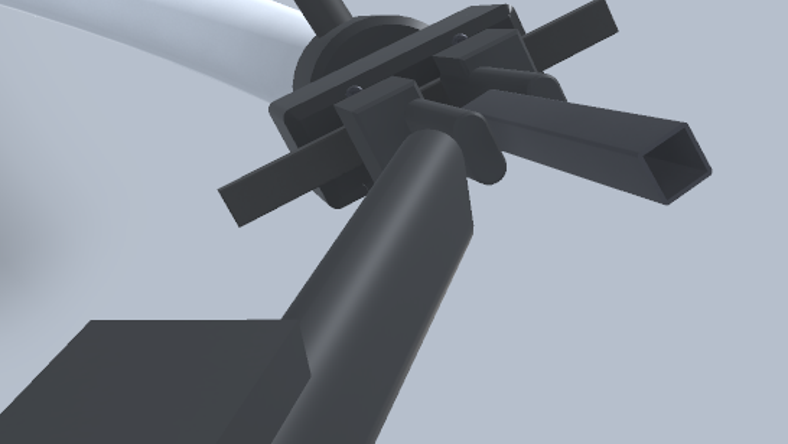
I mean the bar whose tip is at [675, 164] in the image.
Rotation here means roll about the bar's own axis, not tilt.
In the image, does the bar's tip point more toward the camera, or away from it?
Toward
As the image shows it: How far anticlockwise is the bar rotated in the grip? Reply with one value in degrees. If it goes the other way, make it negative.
5
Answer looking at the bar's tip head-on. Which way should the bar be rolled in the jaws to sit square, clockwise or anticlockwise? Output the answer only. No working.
Clockwise
